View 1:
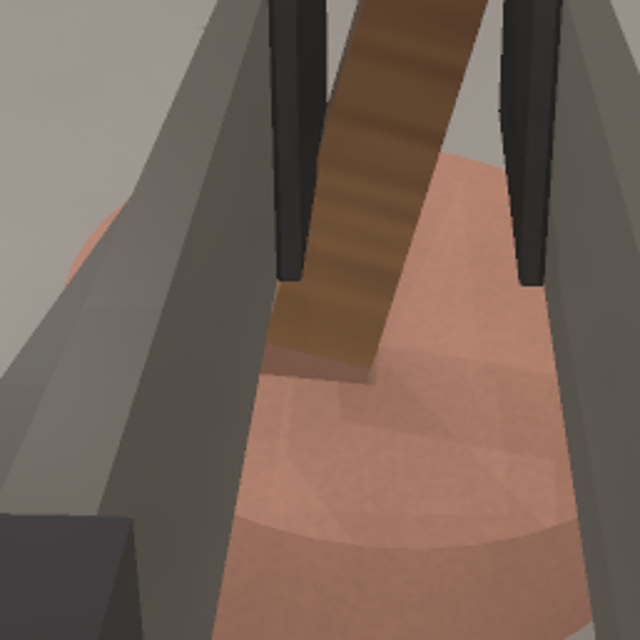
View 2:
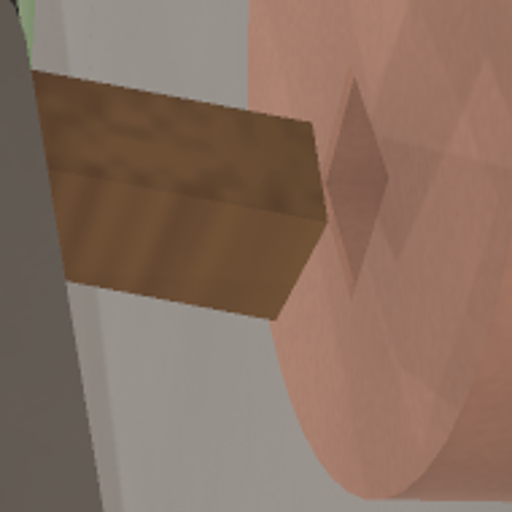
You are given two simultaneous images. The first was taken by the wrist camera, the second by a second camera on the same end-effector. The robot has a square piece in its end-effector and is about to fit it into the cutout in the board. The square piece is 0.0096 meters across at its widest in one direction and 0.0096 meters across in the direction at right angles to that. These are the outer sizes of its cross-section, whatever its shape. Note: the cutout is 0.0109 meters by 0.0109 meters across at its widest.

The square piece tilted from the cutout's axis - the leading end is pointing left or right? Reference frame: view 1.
Left
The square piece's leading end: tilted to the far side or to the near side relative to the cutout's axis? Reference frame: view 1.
Near side
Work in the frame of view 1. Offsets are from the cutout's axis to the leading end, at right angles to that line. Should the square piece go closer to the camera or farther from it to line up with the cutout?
Farther
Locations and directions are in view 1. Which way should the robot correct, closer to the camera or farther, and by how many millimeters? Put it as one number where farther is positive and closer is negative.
+4.3 mm
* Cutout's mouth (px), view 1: (317, 336)
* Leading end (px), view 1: (320, 324)
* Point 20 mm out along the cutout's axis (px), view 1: (336, 148)
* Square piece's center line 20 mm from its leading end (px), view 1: (382, 123)
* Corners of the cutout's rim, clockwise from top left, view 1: (266, 295), (376, 306), (372, 381), (251, 370)
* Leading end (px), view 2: (294, 221)
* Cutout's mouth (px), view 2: (350, 181)
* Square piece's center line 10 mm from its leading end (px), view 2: (146, 193)
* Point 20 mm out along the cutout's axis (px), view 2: (58, 180)
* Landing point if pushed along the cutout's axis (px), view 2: (365, 221)
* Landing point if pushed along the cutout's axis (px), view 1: (316, 367)
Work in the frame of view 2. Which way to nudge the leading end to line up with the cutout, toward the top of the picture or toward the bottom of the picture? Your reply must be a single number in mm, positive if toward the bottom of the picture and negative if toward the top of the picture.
-2.8
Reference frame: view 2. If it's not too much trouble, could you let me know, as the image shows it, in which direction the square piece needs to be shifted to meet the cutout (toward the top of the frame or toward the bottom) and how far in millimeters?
Toward the top of the frame, 2.8 mm
